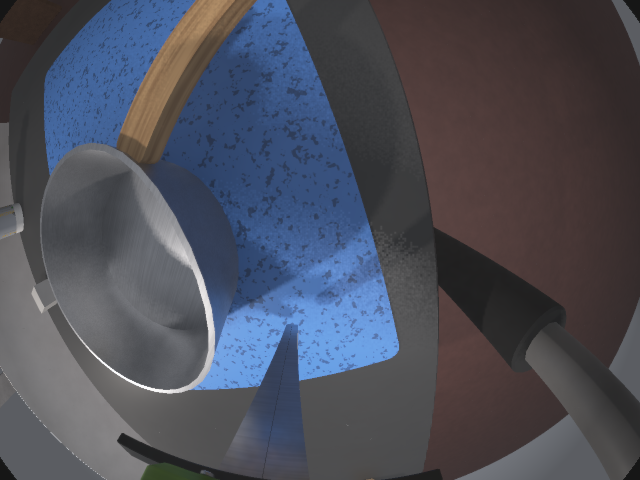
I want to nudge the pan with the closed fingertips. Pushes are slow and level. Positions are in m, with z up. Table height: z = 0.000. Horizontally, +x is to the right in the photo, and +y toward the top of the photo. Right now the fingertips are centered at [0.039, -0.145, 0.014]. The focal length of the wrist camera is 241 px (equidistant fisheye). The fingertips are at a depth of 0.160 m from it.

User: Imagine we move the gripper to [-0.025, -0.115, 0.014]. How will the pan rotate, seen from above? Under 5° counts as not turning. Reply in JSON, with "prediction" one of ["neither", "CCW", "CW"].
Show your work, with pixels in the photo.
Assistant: The push goes from [292, 327] to [201, 284].
In the photo, it goes mostly left.
The center of mass is at [139, 258]. Projected to the push's height, it's at [148, 254].
The push's line passes through the center of mass.
Pushing left, through the center of mass, slides it with almost no turn.
Answer: {"prediction": "neither"}

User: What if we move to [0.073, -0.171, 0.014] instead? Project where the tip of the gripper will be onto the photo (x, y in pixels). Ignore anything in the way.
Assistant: [340, 354]

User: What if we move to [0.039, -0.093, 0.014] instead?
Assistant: [288, 257]

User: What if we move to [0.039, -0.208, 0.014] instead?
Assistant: [297, 384]
